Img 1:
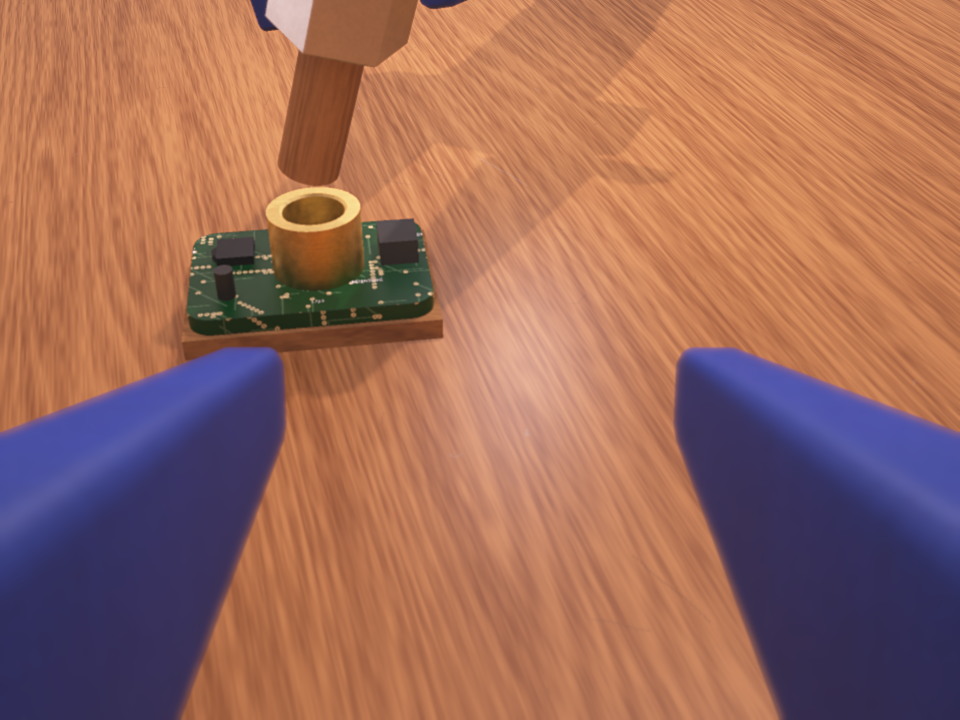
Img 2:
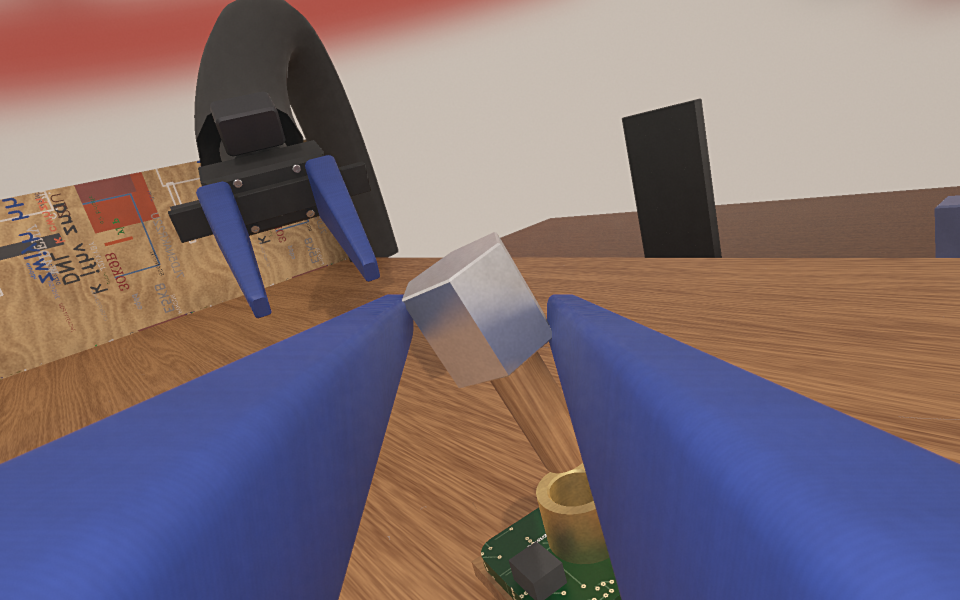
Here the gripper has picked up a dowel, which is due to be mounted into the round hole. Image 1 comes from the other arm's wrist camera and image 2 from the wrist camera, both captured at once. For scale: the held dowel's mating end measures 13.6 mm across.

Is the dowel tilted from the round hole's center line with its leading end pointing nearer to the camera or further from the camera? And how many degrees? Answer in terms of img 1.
further, 8 degrees
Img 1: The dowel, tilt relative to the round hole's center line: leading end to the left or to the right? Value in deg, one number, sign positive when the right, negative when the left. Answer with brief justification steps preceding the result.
Leading end at (308, 167)
30 mm back along its center line: (334, 44)
If it were straight, that would be at (294, 34)
The difference has a component of 38.1 px to the right
At about 4.93 px/mm, that's 38.1 / 4.93 = 7.7 mm
Its back end leans asin(7.7 / 30) = 15° that way, so its leading end points to the left
Answer: -15
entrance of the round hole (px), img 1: (313, 208)
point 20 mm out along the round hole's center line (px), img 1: (304, 125)
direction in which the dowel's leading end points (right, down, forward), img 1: [-0.27, 0.73, 0.62]
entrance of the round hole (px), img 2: (575, 486)
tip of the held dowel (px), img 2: (568, 453)
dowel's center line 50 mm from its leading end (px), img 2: (468, 293)
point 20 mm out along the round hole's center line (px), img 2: (560, 420)
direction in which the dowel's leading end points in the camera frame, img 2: [0.51, 0.82, 0.26]
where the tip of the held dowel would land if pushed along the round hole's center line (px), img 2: (575, 486)
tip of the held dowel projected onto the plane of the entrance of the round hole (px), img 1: (312, 208)
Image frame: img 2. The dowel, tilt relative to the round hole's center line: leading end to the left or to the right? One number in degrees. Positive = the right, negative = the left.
17
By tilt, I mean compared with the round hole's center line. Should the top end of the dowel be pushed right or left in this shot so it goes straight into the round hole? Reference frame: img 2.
Right.
